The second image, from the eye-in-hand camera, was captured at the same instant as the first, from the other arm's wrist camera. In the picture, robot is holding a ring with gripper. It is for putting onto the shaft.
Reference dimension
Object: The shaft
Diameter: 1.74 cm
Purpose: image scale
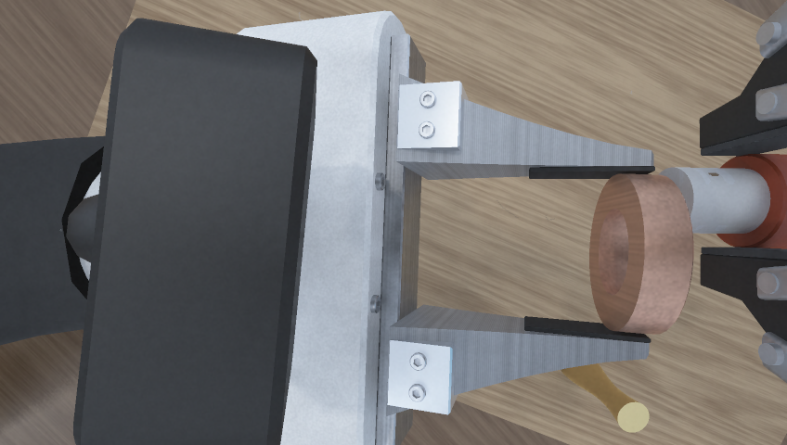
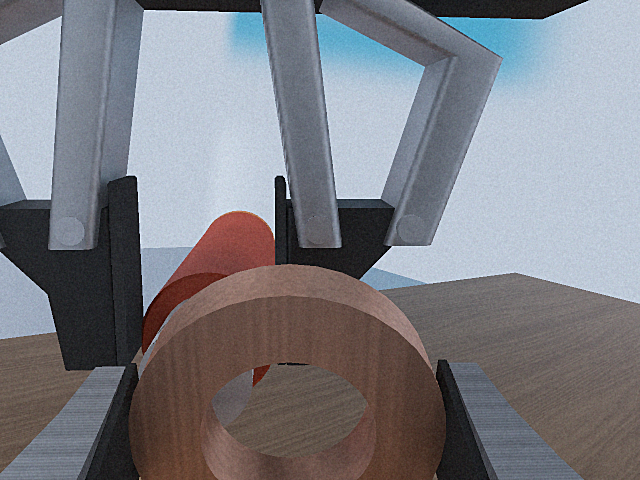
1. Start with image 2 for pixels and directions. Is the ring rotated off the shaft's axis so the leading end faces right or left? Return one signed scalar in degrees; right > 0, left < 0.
1
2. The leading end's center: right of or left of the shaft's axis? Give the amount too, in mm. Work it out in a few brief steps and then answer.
Leading end at x=289, y=393, shaft at x=195, y=380
Gap along the axis ≈ 4.3 mm
Pushed straight on, it lands at x=289, y=382
Its miss has a component of 92.9 px right
Scale that way ≈ 6.55 px/mm
Offset = 92.9 / 6.55 = 14.2 mm
Answer: Right, 14.2 mm
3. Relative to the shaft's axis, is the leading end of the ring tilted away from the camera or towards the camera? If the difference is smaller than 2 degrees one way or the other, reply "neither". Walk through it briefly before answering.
Leading end at x=289, y=393
10 mm back along its center line: x=288, y=438
If it were straight, that would be at x=292, y=425
The difference has a component of 14.6 px away from the camera
At about 7.19 px/mm, that's 14.6 / 7.19 = 2.0 mm
Its tail end leans asin(2.0 / 10) = 12° that way, so its leading end points towards the camera
Answer: Towards
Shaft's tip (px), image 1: x=669, y=200
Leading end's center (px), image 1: x=652, y=253
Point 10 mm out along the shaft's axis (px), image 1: x=632, y=199
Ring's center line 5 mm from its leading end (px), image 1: x=632, y=252
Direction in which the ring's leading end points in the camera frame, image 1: [0.99, 0.05, -0.16]
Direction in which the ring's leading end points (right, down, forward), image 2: [-0.03, -0.35, 0.94]
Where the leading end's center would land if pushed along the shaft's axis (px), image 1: x=668, y=253
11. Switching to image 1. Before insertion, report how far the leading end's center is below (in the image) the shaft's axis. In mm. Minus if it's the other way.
14.2
